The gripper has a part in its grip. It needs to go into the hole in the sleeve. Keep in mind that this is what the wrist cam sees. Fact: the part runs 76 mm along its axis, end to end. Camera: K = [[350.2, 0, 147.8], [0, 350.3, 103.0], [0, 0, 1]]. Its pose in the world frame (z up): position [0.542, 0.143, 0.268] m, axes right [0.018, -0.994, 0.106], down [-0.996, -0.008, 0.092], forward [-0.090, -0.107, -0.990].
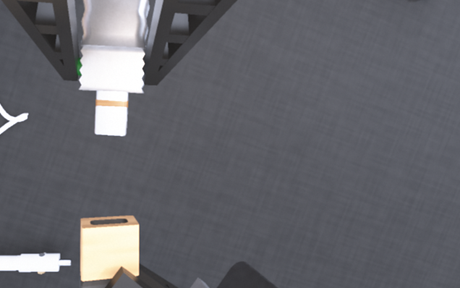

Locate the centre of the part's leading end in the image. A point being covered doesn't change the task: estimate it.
(110, 134)
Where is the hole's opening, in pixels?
(109, 221)
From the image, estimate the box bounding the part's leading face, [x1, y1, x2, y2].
[94, 132, 125, 135]
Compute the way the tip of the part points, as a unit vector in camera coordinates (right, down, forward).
[-0.05, 1.00, 0.03]
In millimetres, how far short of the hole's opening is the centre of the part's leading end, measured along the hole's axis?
25.6 mm
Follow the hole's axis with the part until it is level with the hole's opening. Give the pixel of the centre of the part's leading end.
(109, 217)
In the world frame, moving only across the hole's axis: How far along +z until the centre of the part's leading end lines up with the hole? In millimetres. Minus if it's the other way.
3.8
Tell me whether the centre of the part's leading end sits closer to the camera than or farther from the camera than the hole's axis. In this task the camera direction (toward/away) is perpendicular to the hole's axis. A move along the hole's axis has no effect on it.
Farther
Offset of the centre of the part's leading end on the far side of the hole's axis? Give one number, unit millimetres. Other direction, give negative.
3.8
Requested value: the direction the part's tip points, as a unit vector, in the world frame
[-1.00, 0.04, 0.06]
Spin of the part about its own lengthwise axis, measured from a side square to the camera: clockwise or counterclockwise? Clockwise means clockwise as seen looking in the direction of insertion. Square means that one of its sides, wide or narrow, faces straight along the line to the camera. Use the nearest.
Clockwise
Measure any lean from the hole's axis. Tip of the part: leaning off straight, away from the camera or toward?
Away
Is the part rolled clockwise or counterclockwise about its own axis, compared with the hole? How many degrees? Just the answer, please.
14° clockwise
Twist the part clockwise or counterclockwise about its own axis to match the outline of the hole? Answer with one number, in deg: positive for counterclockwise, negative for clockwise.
14
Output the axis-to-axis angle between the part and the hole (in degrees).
5
